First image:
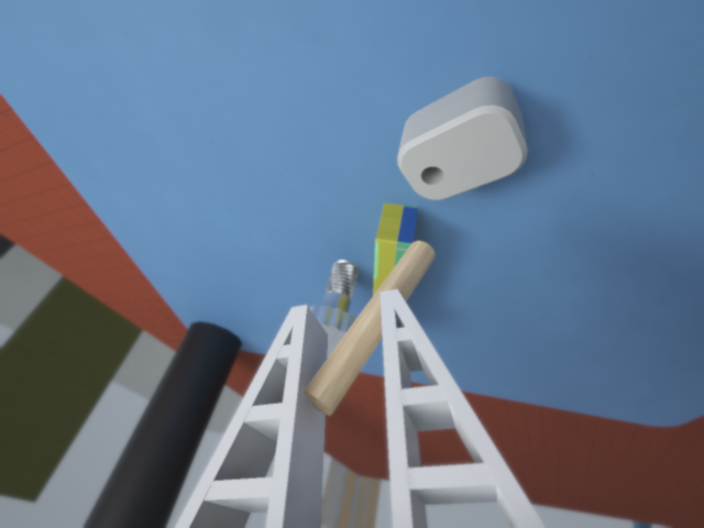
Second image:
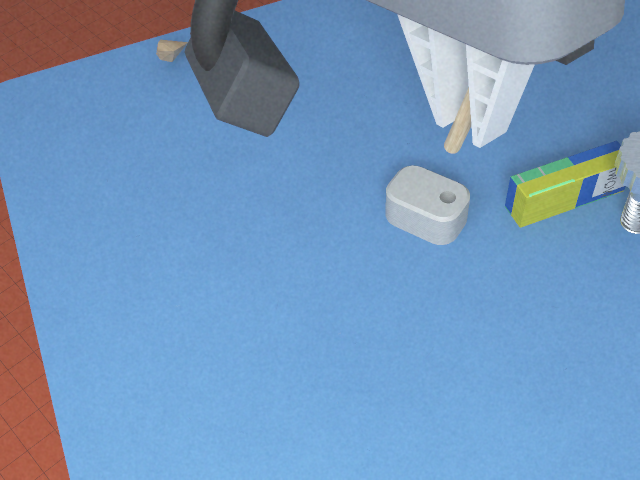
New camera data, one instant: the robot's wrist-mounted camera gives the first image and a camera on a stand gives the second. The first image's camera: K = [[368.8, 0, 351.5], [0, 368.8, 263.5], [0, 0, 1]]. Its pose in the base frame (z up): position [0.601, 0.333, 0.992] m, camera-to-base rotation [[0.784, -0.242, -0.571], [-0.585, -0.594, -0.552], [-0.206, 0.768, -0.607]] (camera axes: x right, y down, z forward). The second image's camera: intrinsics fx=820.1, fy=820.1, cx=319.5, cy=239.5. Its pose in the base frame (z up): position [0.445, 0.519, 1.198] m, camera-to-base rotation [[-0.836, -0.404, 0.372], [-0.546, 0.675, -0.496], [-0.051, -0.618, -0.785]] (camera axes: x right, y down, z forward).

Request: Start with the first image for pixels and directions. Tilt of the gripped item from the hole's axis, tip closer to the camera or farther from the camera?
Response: Farther

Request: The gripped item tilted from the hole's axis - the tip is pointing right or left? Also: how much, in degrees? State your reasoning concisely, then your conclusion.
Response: Tip at (422, 251)
50 mm back along its center line: (327, 388)
If it were straight, that would be at (402, 422)
The difference has a component of 78.7 px left
At about 4.5 px/mm, that's 78.7 / 4.5 = 17.5 mm
Its tail end leans asin(17.5 / 50) = 20° that way, so its tip points right
Final answer: Right, 20 degrees
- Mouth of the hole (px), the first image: (432, 175)
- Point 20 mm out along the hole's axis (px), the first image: (428, 213)
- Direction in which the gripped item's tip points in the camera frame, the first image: [0.54, -0.64, 0.55]
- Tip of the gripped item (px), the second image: (452, 145)
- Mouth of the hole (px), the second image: (447, 197)
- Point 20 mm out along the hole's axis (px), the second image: (450, 170)
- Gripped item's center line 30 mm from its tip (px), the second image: (465, 117)
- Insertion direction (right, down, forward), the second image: [0.05, 0.62, 0.78]
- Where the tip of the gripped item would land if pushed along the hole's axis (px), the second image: (446, 198)
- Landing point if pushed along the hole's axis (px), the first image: (432, 174)
